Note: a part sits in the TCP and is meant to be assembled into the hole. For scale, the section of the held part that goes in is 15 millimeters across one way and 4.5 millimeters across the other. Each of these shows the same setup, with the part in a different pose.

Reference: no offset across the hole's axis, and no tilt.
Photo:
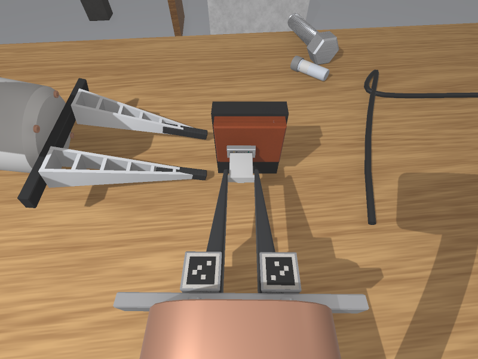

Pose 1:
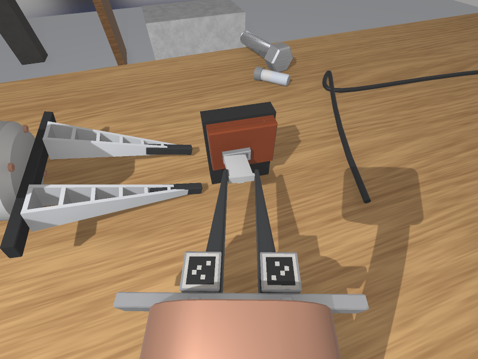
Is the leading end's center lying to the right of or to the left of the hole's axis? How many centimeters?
0.17 cm left
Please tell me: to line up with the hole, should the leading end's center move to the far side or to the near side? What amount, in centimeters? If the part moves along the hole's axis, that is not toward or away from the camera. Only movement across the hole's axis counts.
0.14 cm to the far side
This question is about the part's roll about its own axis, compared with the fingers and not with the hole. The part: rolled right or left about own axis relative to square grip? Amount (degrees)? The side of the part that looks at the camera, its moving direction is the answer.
6.0° right
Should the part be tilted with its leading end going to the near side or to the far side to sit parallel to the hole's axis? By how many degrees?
0.7° to the near side
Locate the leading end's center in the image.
(234, 157)

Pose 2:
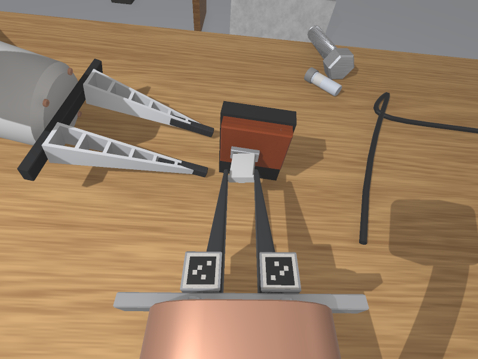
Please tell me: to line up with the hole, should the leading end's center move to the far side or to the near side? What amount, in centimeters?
0.18 cm to the far side
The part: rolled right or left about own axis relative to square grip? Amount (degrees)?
9.0° left
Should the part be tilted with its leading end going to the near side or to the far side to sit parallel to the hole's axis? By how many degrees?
0.0°
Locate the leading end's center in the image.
(244, 155)

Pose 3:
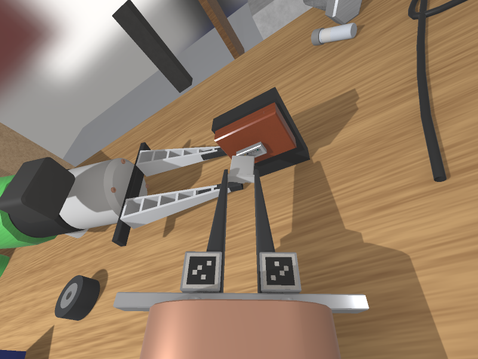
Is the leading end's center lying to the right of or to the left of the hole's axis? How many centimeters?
0.53 cm left
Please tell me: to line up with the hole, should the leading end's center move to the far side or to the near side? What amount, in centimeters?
0.05 cm to the near side
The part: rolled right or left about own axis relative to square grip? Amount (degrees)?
1.5° left
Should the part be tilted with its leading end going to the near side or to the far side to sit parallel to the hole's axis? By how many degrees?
6.6° to the near side
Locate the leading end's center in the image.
(243, 158)

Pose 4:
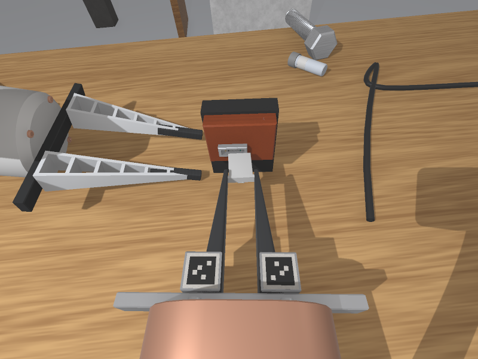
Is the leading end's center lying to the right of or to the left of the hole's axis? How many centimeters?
0.44 cm right
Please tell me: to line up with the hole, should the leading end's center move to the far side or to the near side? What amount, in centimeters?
0.18 cm to the near side
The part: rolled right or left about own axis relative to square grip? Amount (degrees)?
0.0°
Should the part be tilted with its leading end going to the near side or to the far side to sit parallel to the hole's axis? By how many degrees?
0.0°
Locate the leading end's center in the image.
(239, 155)

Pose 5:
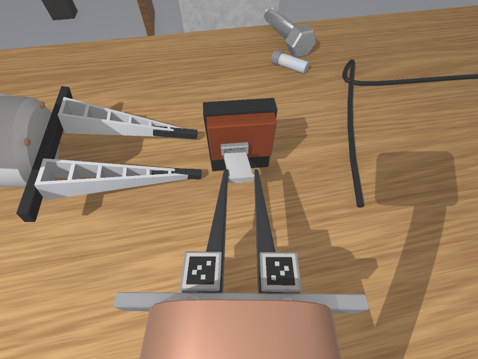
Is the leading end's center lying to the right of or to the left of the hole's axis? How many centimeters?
0.03 cm left
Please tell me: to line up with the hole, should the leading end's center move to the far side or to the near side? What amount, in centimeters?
0.46 cm to the far side
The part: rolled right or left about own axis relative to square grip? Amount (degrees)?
10.8° right
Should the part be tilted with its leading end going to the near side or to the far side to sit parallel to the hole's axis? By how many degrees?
2.1° to the far side
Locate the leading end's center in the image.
(234, 154)

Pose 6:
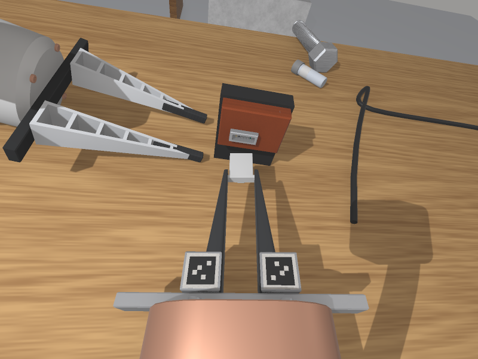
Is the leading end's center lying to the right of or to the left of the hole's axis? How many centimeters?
0.07 cm left
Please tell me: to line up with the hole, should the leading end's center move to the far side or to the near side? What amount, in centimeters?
0.39 cm to the near side
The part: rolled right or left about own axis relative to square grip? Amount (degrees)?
0.0°
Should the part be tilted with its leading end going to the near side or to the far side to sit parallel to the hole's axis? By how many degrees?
0.5° to the far side
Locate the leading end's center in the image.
(241, 155)
